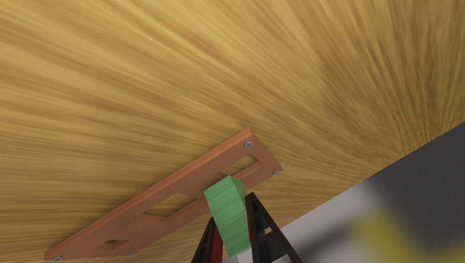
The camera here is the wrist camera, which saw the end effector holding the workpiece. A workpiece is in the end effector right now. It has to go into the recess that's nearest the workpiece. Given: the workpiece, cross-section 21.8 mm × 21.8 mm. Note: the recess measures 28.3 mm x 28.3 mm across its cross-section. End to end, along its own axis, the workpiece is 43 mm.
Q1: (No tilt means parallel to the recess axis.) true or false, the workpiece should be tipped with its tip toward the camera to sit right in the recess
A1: false
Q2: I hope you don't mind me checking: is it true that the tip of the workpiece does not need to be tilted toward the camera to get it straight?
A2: Yes
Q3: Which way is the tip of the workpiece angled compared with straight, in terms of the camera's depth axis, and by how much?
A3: Toward the camera, 4°
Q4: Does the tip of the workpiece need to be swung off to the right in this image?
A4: Yes.
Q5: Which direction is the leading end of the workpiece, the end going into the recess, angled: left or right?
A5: left
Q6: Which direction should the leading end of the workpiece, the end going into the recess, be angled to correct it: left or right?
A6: right
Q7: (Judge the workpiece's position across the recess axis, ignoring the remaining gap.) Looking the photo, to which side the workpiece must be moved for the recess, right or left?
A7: Right
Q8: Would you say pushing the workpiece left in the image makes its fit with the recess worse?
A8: Yes
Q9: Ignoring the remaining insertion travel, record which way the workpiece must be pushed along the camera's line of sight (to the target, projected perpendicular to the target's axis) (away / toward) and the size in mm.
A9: Toward, 6.9 mm
